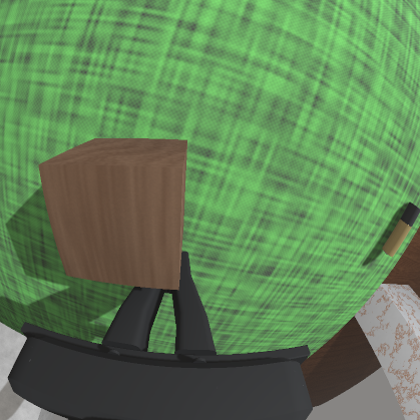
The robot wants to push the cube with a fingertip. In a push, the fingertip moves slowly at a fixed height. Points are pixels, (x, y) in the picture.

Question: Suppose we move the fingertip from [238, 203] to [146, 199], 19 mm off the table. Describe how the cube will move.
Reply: It slides along with almost no turn.
